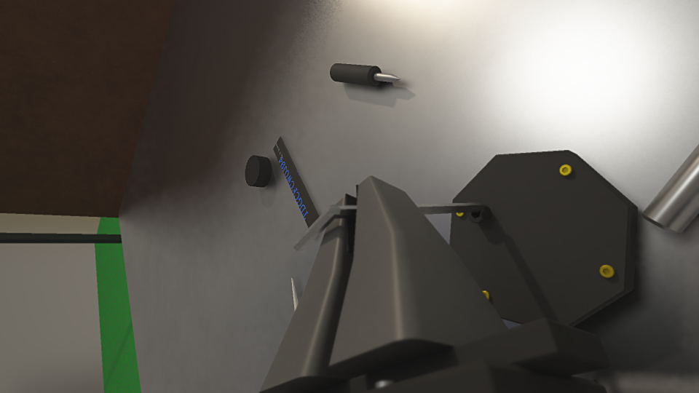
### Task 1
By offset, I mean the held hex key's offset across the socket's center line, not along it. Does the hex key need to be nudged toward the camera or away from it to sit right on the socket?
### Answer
Away from it

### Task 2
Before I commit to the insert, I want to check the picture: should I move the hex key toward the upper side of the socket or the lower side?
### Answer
Move it toward the lower side in the picture.

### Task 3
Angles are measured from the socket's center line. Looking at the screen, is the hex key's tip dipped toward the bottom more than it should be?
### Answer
No

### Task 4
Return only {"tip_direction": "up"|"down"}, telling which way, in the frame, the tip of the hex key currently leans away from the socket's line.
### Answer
{"tip_direction": "up"}

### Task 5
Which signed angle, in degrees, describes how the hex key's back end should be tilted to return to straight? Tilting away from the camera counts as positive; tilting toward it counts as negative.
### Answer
-5°
